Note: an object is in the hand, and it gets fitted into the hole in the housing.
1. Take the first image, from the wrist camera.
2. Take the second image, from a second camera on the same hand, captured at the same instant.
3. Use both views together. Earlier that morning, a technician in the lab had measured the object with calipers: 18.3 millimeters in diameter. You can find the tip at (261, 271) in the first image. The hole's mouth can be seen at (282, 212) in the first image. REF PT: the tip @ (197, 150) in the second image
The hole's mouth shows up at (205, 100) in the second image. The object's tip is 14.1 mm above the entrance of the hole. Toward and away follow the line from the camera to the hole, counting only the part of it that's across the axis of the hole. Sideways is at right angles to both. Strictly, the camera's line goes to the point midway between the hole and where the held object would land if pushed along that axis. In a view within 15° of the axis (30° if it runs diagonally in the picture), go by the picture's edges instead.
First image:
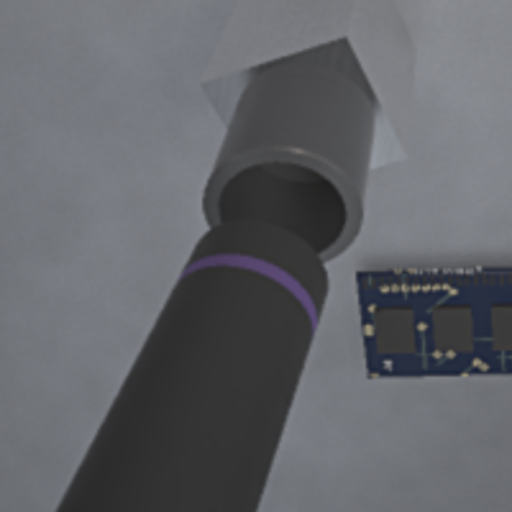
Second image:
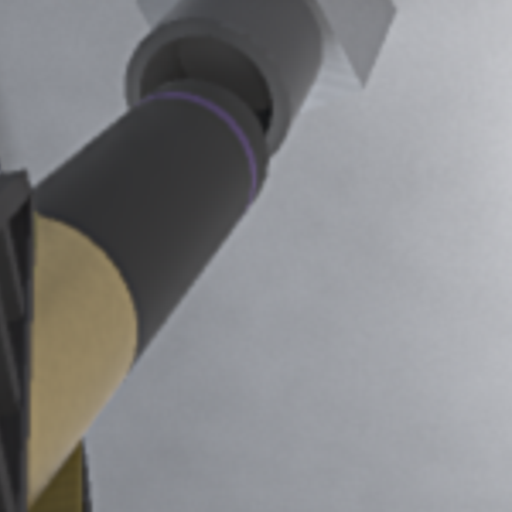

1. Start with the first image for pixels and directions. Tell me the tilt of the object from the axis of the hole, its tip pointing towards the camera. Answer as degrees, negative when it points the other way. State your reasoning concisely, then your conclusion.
If it were straight, the object would be seen about 48° from end-on
It's seen about 51° from end-on
Its tail end leans 51 - 48 = 3° away from the camera, so its tip points towards the camera
=> 3
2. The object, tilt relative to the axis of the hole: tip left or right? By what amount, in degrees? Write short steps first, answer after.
Tip at (261, 271)
20 mm back along its center line: (199, 417)
If it were straight, that would be at (222, 418)
The difference has a component of 22.6 px left
At about 9.28 px/mm, that's 22.6 / 9.28 = 2.4 mm
Its tail end leans asin(2.4 / 20) = 7° that way, so its tip points right
=> Right, 7°
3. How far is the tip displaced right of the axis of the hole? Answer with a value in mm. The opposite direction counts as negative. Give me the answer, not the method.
-0.7
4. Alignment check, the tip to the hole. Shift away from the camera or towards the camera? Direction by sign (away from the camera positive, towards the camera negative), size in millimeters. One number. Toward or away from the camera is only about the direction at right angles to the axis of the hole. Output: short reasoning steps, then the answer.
The first image: tip at (261, 271), hole at (282, 212)
The second image: tip at (197, 150), hole at (205, 100)
Let g be the gap along the axis, d the offset away from the first image's camera, and s the offset to the right in the first image
s ≈ -0.7 mm
In the first image it looks 7.5 mm out along the axis: 0.71 g + 0.71 d = 7.5
In the second image it looks 2.8 mm across the axis (right is positive): -0.91 d + 0.42 s = 2.8
Solving: g = 14.0 mm, d = -3.4 mm
=> 3.4
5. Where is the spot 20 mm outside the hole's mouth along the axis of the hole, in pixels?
(252, 329)
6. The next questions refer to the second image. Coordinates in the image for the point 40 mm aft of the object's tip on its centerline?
(54, 300)
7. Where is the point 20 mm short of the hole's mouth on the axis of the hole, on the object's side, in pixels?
(154, 171)
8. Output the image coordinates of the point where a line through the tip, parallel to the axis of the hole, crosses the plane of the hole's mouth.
(229, 101)
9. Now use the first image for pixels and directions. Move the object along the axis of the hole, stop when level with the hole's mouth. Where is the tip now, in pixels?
(281, 194)
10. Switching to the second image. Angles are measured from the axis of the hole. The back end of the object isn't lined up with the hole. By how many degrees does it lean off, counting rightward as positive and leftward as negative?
-5°
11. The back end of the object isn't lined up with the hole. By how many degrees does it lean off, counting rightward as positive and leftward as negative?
-5°
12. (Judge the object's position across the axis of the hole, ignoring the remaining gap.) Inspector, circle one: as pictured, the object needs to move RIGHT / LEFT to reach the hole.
Left
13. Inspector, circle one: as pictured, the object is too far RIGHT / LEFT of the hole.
Right
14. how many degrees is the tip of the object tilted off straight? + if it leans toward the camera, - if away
-6°
